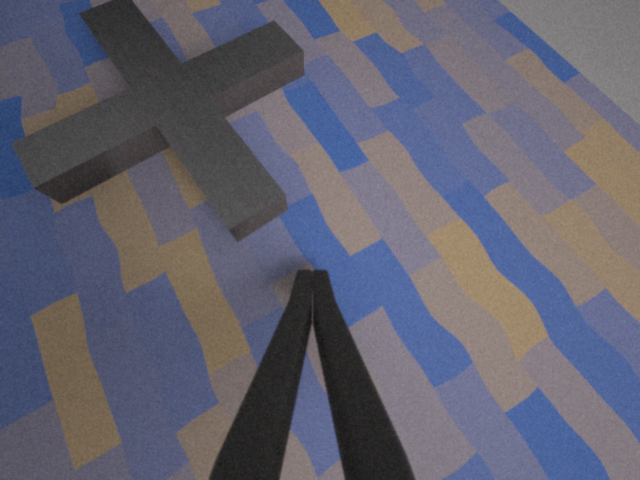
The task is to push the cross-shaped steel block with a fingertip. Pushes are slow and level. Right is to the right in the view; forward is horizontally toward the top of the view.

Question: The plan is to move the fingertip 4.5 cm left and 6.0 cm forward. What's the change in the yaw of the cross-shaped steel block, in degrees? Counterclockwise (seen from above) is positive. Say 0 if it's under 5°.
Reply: 0

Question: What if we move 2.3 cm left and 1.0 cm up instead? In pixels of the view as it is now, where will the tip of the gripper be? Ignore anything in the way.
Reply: (250, 277)

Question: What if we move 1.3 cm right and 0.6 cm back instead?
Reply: (345, 298)
